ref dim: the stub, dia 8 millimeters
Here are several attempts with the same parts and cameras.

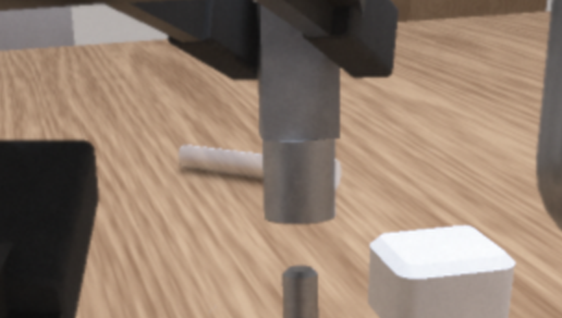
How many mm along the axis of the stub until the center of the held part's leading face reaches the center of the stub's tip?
11 mm

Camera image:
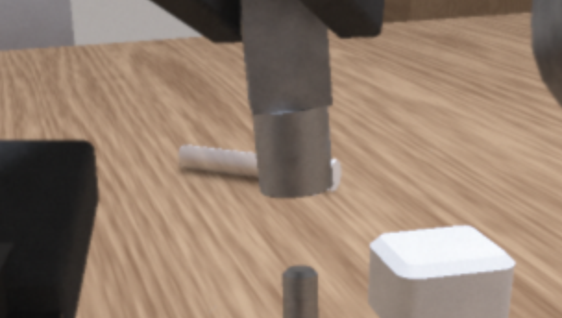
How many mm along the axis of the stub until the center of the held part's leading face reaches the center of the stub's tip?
19 mm

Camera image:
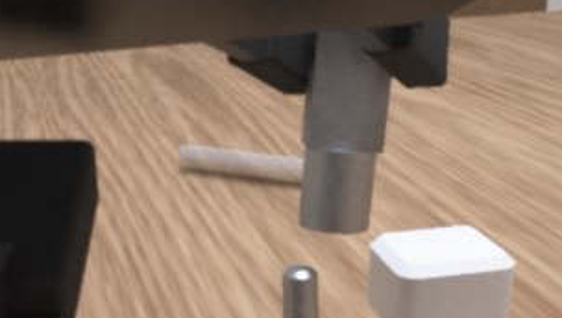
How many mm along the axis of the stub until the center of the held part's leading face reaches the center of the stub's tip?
9 mm

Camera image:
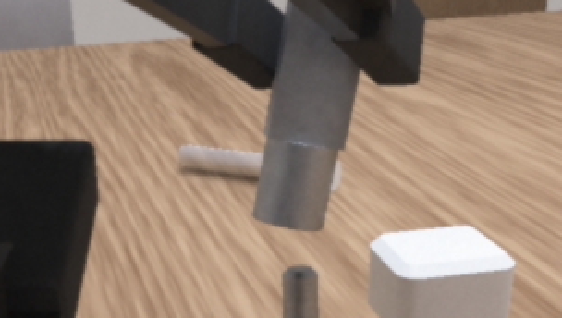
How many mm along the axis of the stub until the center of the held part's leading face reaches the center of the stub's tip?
11 mm

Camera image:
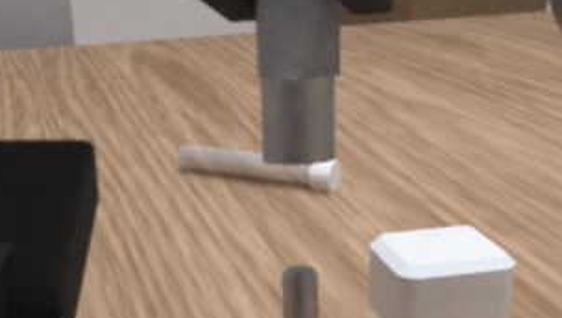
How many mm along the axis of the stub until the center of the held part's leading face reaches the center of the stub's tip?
24 mm

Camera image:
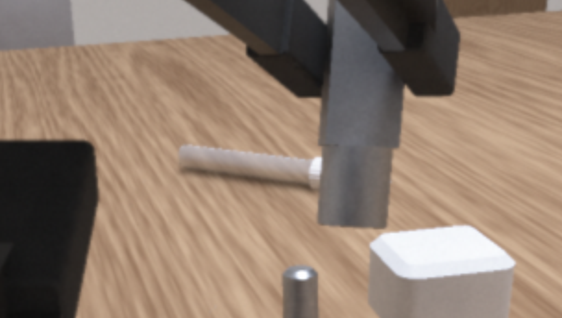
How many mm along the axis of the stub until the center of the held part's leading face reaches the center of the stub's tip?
8 mm

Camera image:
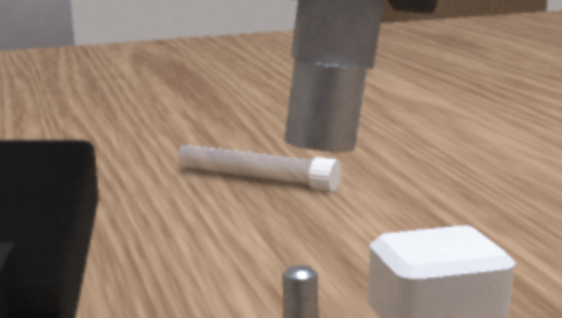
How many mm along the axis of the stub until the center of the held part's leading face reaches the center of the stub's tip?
27 mm

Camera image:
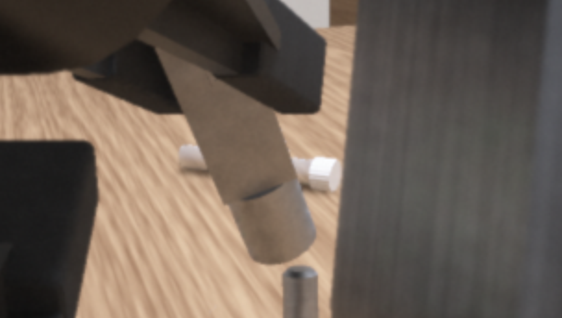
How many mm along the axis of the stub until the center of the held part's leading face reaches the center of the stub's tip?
7 mm
